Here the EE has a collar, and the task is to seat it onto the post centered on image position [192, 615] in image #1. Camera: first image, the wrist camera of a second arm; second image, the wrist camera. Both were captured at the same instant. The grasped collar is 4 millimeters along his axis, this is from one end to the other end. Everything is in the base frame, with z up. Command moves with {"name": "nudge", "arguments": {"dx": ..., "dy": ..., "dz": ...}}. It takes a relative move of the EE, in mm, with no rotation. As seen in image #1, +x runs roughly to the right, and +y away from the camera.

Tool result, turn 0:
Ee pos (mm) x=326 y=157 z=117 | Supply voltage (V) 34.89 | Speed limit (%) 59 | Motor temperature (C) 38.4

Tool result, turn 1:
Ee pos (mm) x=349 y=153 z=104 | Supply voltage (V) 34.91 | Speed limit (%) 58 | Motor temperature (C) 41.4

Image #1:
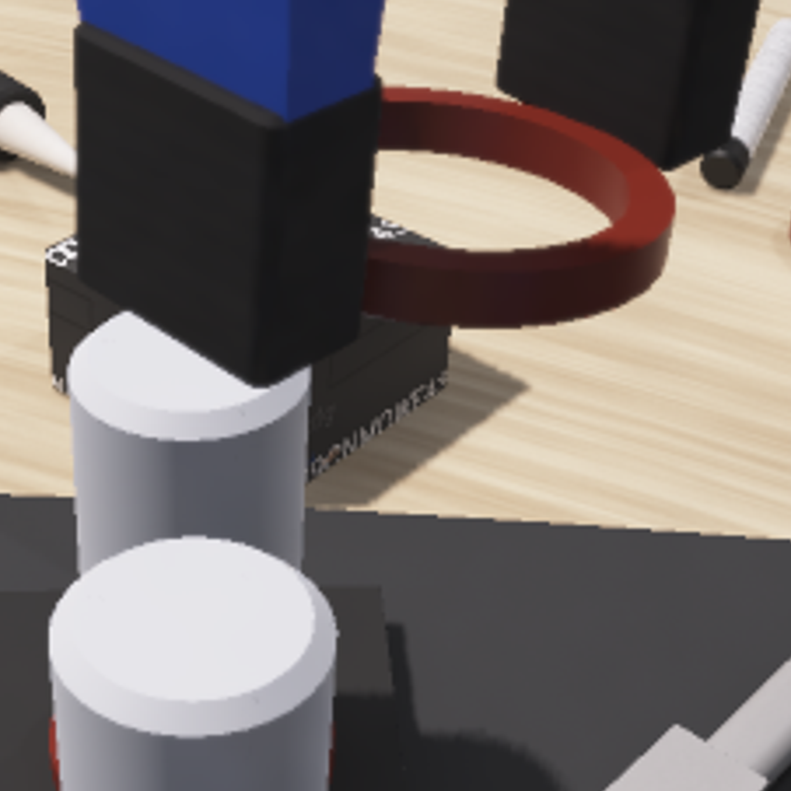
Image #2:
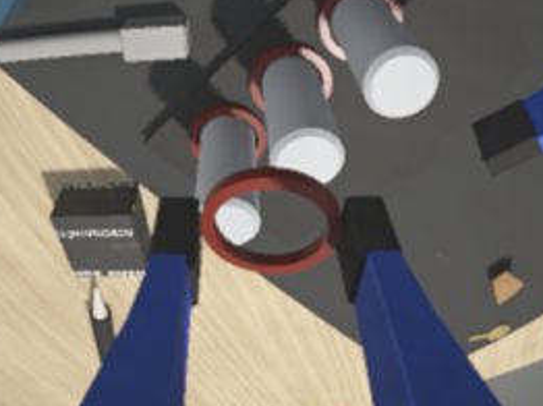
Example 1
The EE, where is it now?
x=349 y=153 z=104
